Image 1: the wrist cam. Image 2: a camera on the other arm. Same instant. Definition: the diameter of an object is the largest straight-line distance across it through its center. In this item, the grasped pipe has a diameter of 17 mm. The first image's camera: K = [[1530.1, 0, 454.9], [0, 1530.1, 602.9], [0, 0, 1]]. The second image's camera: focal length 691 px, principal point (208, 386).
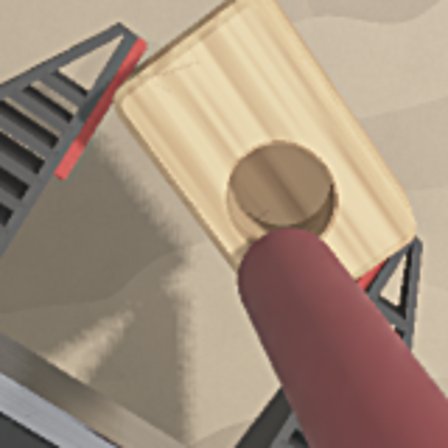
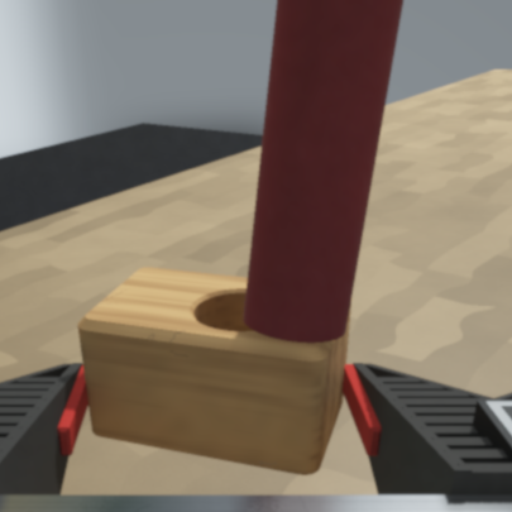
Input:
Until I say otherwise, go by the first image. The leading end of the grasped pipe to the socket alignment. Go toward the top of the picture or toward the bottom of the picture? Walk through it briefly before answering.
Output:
Tip at (289, 281), socket at (280, 200)
Gap along the axis ≈ 1.4 mm
Pushed straight in, it lands at (289, 279)
Its miss has a component of 79.0 px toward the bottom of the picture
Scale that way ≈ 6.24 px/mm
Offset = 79.0 / 6.24 = 12.7 mm
Answer: Up
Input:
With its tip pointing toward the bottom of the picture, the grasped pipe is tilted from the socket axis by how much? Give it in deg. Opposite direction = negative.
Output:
+1
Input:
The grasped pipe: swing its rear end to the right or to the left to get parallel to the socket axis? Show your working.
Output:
Tip at (289, 281)
50 mm back along its center line: (343, 368)
If it were straight, that would be at (288, 376)
The difference has a component of 54.6 px to the right
At about 7.56 px/mm, that's 54.6 / 7.56 = 7.2 mm
Its rear end leans asin(7.2 / 50) = 8° that way, so its tip points to the left
Answer: Left
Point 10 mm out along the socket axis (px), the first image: (279, 213)
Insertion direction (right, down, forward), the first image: [-0.09, -0.44, 0.89]
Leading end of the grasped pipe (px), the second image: (294, 323)
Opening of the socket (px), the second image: (241, 308)
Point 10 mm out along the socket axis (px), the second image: (241, 255)
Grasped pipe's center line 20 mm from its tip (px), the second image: (311, 200)
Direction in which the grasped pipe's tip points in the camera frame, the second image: [-0.08, 0.90, 0.42]
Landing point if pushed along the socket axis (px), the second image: (293, 331)
